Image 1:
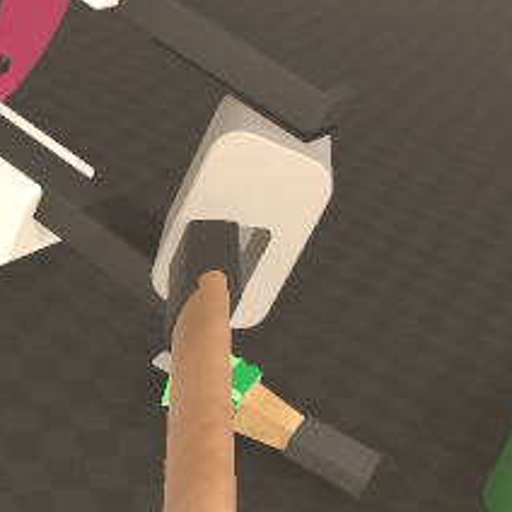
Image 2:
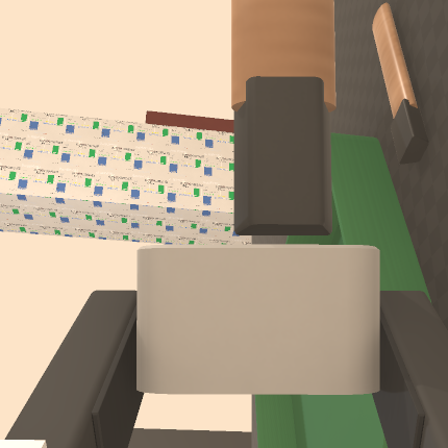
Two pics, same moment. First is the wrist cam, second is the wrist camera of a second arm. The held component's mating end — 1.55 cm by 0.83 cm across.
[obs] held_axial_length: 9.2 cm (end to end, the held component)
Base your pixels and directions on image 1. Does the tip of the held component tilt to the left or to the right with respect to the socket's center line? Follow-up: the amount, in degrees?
5° left

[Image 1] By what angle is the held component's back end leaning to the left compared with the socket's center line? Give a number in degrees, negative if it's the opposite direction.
-5

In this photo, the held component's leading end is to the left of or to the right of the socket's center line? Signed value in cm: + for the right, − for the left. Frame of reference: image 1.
-0.53

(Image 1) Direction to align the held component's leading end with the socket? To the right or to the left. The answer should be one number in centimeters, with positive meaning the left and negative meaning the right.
-0.53

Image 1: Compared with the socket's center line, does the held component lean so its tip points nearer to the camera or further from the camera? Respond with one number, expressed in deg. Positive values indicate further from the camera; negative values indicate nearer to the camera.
-1

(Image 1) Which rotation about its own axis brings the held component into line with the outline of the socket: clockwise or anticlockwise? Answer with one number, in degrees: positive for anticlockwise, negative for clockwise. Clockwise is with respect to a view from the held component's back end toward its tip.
-2

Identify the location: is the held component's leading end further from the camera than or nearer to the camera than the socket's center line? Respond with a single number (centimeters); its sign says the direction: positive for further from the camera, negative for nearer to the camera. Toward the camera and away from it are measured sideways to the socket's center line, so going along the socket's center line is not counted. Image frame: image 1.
-0.24
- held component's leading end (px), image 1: [201, 250]
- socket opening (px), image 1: [230, 259]
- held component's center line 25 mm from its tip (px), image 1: [200, 333]
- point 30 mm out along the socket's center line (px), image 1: [216, 356]
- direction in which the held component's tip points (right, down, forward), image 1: [0.02, -0.46, 0.89]
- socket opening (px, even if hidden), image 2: [289, 251]
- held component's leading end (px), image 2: [284, 230]
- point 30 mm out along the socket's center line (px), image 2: [289, 65]
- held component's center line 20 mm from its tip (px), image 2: [283, 102]
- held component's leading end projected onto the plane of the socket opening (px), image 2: [284, 248]
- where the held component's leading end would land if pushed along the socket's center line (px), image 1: [202, 242]
